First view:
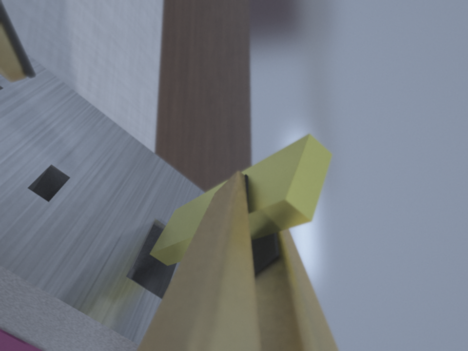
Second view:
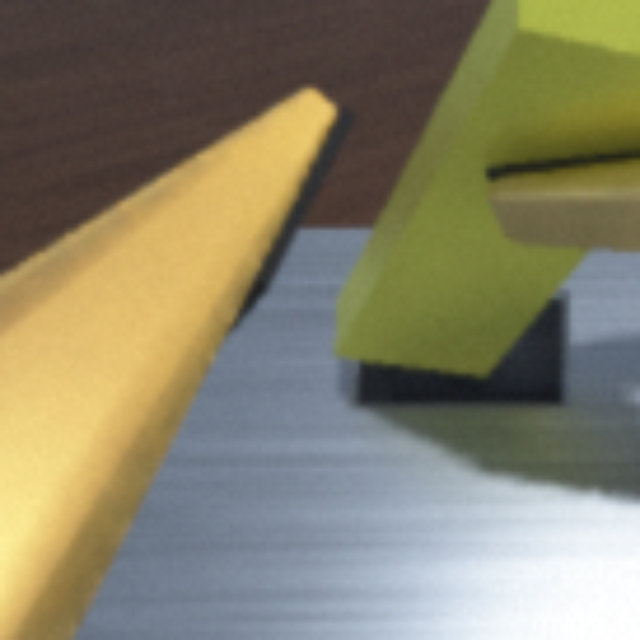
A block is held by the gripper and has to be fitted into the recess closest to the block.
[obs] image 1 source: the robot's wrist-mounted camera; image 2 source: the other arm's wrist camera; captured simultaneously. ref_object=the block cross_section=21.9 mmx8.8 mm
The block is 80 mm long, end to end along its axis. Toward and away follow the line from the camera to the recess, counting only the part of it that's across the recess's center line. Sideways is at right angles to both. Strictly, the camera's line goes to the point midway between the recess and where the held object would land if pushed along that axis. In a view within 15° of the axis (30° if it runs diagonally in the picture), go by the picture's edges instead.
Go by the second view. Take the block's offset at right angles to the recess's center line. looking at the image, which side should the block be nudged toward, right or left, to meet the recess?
right
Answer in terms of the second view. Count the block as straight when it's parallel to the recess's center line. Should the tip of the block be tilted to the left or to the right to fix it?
The tip should be tilted to the right.
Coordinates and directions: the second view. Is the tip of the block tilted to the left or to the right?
The tip is tilted to the left.
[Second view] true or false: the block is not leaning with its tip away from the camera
false
